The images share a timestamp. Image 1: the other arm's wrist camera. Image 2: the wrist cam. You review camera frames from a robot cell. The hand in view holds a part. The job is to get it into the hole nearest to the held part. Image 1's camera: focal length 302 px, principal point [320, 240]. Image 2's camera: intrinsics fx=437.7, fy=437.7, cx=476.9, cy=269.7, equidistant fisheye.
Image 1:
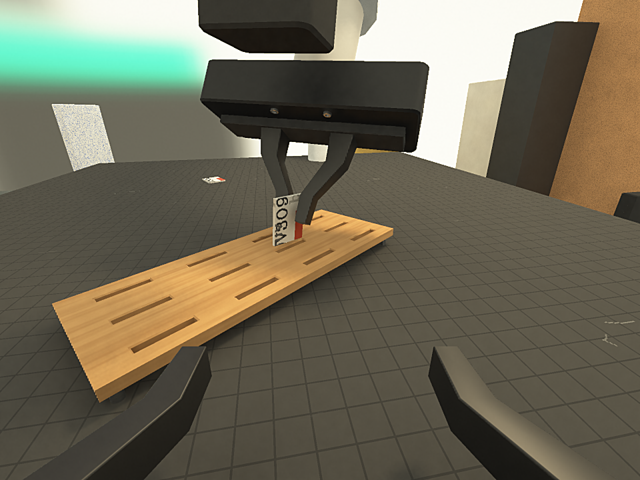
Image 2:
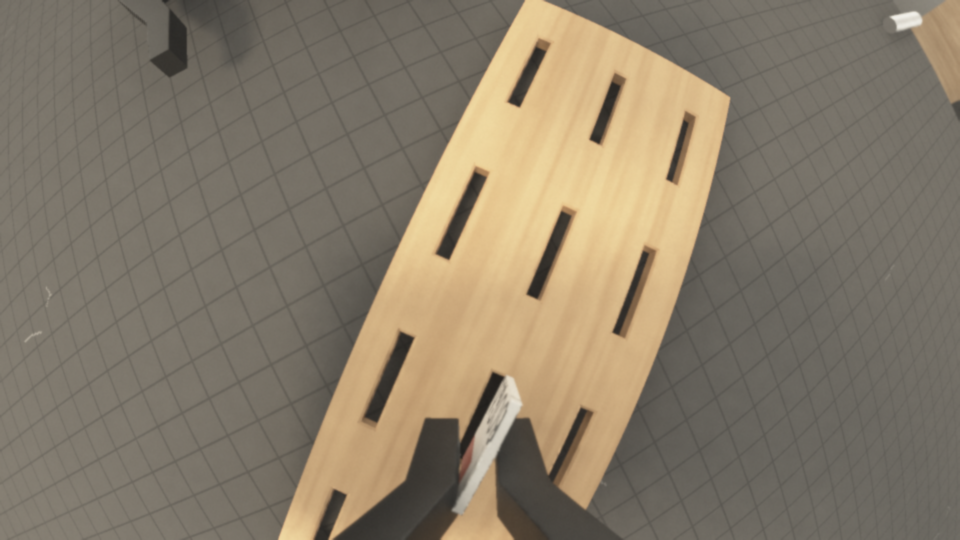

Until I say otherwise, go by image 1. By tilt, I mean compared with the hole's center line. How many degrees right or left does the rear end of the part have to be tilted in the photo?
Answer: 5.1° left.

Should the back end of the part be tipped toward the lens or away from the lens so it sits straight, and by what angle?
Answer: Away from the lens, 2.1°

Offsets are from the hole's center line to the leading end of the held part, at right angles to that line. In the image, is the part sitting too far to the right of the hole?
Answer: No

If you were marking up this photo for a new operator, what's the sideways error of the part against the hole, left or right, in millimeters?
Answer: Left, 2.3 mm

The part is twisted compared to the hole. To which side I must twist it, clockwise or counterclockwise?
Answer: Counterclockwise

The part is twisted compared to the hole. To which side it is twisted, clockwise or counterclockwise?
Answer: Clockwise

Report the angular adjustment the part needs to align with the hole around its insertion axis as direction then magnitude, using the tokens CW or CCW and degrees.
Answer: CCW 2.4

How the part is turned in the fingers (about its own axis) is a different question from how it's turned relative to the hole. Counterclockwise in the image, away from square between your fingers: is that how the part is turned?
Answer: No
